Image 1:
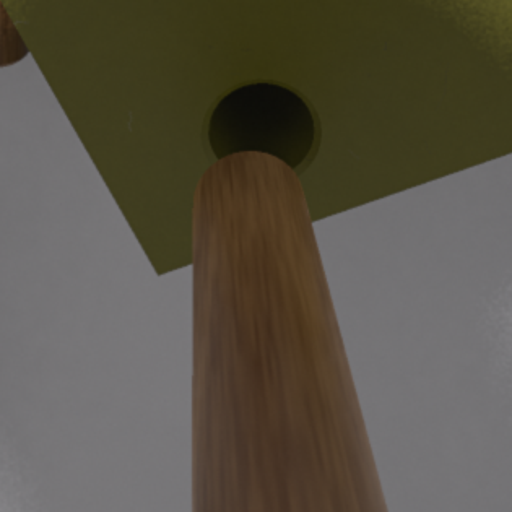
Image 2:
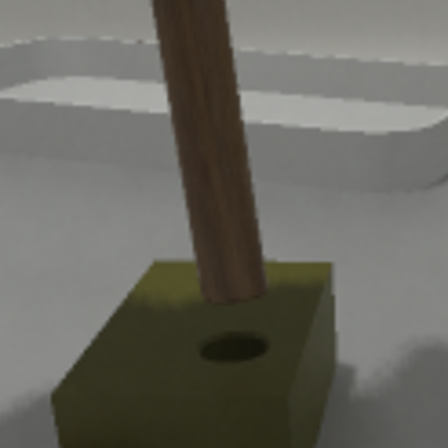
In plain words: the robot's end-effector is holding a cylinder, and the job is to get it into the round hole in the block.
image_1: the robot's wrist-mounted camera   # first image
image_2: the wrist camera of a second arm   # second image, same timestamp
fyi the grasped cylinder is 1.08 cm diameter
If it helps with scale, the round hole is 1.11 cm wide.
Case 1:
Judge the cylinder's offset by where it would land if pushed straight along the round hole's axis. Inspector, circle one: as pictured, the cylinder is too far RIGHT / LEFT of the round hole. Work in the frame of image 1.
Left
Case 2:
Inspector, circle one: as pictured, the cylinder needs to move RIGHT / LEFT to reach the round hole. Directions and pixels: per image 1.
Right
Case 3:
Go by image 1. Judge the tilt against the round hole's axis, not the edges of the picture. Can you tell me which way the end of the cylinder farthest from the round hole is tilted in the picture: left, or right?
Right
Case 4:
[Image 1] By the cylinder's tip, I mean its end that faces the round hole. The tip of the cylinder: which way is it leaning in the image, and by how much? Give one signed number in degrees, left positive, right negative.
4°
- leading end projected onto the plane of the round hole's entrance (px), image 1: (250, 153)
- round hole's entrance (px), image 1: (260, 135)
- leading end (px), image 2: (235, 295)
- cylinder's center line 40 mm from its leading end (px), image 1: (280, 454)
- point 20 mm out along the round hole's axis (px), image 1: (257, 237)
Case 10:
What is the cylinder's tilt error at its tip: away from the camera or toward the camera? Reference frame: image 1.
The tip is off by 8° away from the camera.
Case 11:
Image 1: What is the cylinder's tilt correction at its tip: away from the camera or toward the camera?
The tip needs 8° toward the camera.
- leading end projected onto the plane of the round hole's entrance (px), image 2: (240, 350)
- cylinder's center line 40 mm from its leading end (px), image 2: (195, 45)
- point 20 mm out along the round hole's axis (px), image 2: (223, 235)
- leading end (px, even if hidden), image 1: (248, 201)
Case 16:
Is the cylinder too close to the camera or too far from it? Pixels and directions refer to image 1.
Too far
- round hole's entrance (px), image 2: (234, 346)
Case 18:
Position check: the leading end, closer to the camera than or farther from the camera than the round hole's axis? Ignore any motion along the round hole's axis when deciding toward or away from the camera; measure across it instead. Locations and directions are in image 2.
closer
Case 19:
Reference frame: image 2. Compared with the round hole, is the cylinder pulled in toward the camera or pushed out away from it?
Pulled in
